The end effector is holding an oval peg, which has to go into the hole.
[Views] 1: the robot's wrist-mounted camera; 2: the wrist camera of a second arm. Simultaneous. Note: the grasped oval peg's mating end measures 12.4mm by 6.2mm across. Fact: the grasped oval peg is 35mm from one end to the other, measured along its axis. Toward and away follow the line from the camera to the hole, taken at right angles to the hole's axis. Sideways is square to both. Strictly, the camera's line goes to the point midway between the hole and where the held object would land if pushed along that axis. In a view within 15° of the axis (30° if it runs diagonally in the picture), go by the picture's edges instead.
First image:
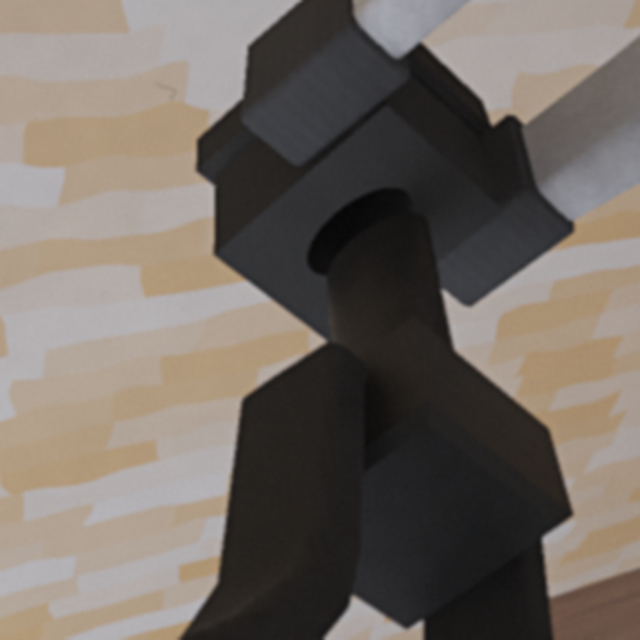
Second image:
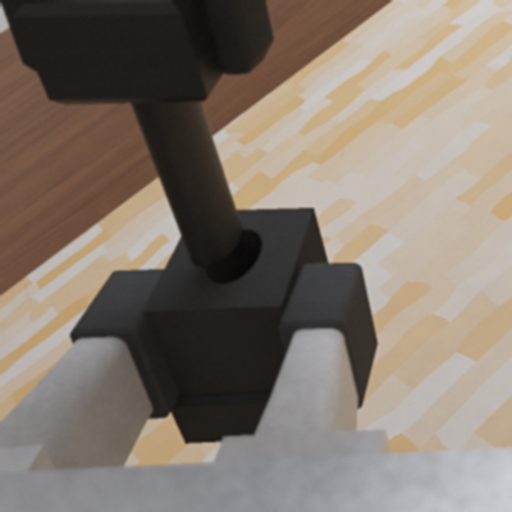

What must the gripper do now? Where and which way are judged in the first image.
Move the oval peg 1.4 mm to the left and 0.8 mm nearer to the camera. Then slide it straight in.
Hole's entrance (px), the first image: (359, 232)
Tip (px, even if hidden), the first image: (376, 250)
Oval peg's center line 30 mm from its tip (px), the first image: (410, 478)
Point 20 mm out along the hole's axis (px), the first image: (379, 362)
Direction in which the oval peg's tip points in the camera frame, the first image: [-0.13, -0.49, 0.86]
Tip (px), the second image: (217, 244)
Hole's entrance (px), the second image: (234, 255)
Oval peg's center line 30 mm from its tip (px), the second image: (140, 25)
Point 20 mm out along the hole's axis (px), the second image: (189, 124)
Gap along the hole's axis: 2.5 mm
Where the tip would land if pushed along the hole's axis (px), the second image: (222, 259)
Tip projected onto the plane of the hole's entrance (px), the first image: (374, 236)
